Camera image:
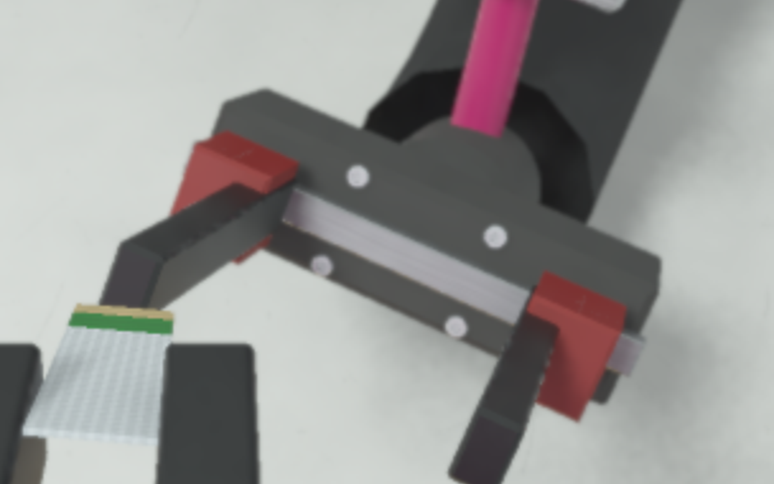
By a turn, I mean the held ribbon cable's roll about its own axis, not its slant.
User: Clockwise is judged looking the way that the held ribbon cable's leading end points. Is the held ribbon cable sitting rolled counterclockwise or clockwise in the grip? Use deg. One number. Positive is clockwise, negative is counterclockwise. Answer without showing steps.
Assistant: 5
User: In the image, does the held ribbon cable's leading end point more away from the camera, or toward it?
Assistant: Away
